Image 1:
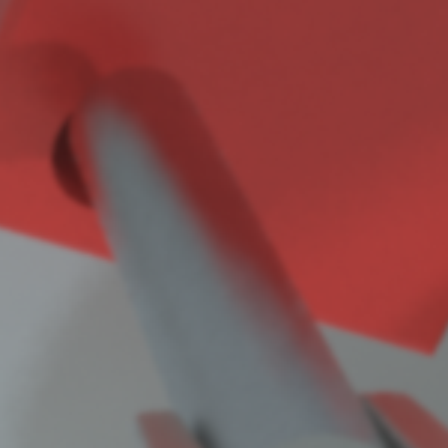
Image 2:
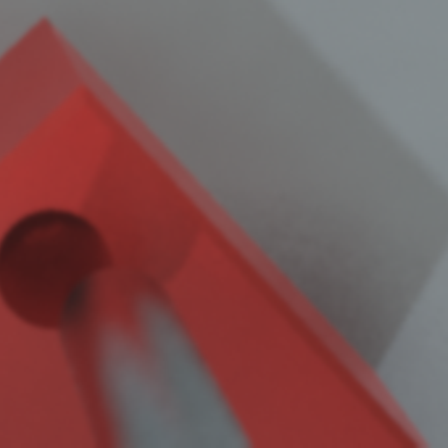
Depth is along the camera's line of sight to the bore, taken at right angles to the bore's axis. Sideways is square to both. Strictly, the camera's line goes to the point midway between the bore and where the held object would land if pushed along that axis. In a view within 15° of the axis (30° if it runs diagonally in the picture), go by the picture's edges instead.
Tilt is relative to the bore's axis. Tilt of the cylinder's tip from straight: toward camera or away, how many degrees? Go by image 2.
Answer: Away, 3°

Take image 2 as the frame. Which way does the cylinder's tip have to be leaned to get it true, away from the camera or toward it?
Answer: Toward

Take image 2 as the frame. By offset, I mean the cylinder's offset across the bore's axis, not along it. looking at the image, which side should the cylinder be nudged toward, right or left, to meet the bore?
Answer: left

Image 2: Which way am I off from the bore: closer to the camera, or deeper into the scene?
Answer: Deeper into the scene.

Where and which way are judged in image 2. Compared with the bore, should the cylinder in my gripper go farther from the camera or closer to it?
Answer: It should go closer to the camera.
